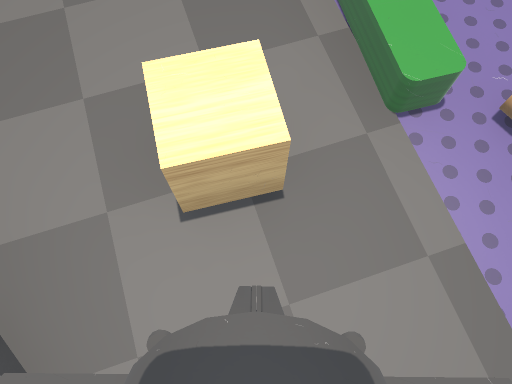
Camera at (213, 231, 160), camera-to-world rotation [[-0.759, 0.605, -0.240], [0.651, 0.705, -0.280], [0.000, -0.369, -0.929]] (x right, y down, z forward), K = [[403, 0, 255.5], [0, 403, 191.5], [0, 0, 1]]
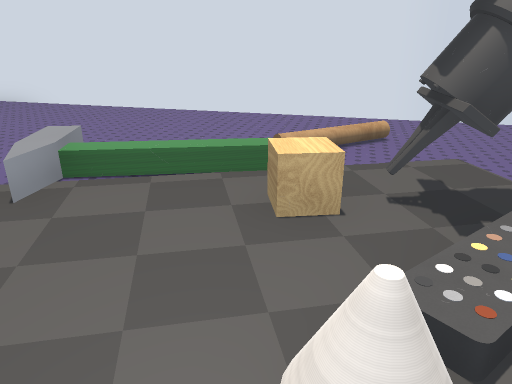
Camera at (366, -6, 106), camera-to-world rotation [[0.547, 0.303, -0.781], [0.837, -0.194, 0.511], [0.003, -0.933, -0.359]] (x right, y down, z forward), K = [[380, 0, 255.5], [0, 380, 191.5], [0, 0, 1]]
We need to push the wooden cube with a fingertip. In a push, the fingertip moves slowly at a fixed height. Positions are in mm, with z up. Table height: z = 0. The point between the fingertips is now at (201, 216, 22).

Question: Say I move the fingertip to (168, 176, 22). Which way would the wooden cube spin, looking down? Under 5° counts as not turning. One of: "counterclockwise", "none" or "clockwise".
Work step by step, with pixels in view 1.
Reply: The push goes from (256, 290) to (252, 154).
In view 1, it goes mostly up.
The center of mass is at (218, 131).
The push's line passes right of the center of mass.
Pushing up, right of the center of mass, turns it counterclockwise.
Answer: counterclockwise
